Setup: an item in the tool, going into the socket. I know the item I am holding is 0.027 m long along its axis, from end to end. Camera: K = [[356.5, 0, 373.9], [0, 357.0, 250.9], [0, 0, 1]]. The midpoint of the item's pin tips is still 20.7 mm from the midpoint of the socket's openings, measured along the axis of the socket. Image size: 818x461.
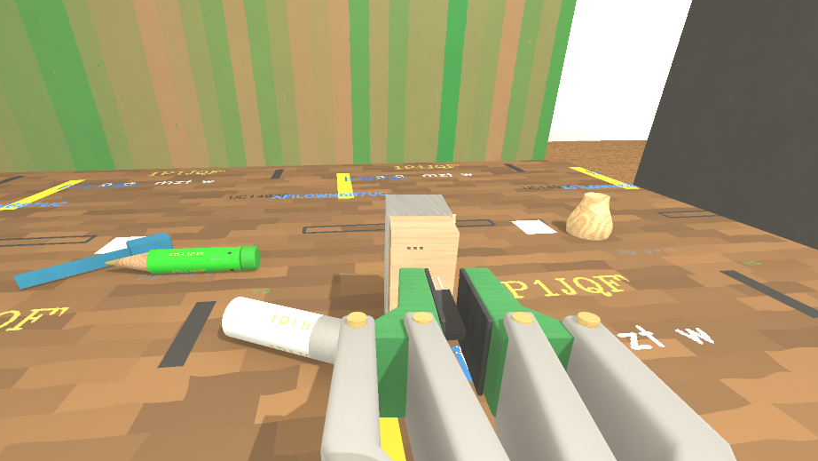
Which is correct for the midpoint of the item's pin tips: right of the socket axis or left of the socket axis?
Right
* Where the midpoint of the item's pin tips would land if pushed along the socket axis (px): [423, 253]
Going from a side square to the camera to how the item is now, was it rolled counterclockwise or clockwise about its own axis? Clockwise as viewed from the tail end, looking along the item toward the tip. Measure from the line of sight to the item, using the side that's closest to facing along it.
Clockwise
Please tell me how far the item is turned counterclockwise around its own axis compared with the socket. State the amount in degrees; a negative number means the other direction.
0
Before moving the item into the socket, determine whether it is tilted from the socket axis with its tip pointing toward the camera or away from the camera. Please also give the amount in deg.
Toward, 12°
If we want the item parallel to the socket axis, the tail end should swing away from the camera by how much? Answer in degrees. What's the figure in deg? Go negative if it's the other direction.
-12
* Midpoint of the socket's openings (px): [415, 248]
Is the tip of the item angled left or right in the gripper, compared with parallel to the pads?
Left
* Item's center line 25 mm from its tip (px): [450, 332]
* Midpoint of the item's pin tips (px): [430, 278]
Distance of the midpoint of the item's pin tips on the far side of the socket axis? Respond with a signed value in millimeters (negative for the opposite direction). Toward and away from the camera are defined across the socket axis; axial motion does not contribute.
3.0
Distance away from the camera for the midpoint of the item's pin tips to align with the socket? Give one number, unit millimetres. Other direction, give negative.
-3.0
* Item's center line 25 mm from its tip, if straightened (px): [443, 321]
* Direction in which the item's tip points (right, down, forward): [-0.11, -0.60, 0.79]
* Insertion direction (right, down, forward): [0.00, -0.44, 0.90]
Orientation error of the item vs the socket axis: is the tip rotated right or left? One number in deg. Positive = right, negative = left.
-3
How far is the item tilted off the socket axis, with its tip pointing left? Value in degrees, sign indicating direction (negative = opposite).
3
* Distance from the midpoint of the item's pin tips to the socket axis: 4.3 mm
